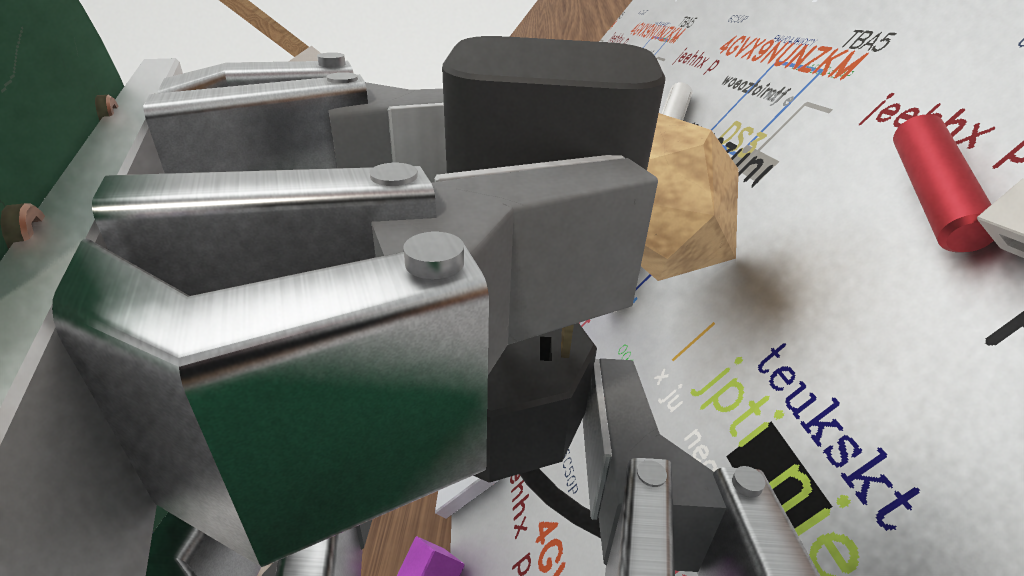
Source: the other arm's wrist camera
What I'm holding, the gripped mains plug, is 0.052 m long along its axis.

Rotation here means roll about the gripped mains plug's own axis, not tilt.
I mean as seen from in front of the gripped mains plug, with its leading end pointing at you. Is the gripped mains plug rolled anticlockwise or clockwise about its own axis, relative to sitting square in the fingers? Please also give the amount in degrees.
26° anticlockwise
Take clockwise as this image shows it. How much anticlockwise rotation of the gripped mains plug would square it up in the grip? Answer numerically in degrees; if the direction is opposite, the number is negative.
+26
